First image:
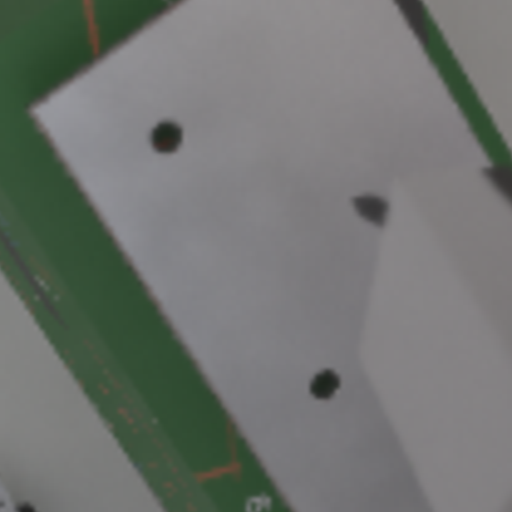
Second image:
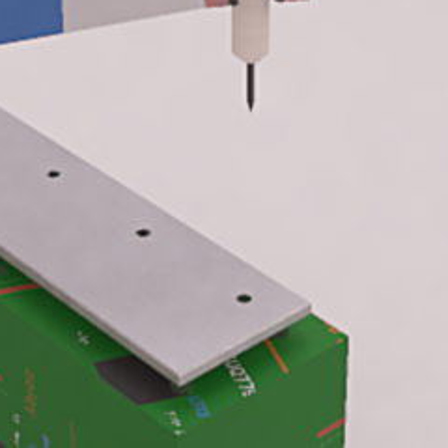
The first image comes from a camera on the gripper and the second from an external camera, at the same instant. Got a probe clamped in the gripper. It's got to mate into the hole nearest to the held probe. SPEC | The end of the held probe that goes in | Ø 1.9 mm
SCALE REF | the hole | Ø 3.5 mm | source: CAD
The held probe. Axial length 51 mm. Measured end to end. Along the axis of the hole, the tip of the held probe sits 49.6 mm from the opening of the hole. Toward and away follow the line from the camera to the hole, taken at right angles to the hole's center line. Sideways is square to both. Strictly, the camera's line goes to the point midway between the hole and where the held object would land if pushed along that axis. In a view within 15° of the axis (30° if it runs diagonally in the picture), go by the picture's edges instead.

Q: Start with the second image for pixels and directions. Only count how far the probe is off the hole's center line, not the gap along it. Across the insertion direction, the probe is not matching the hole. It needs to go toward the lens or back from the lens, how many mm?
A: Back from the lens, 1 mm.

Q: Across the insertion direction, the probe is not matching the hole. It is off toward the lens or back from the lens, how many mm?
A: Toward the lens, 1 mm.

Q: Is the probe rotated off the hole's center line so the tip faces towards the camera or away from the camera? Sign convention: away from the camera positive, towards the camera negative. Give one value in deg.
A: -2
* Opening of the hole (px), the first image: (167, 137)
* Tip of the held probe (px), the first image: (352, 199)
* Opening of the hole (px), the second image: (243, 298)
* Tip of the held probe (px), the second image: (250, 112)
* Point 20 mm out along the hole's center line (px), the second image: (244, 224)
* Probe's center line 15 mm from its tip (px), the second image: (250, 50)
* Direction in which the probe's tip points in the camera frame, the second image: [0.03, 0.92, 0.39]
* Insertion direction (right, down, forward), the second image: [0.02, 0.91, 0.42]
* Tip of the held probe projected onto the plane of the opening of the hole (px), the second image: (248, 301)
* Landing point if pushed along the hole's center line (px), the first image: (160, 125)
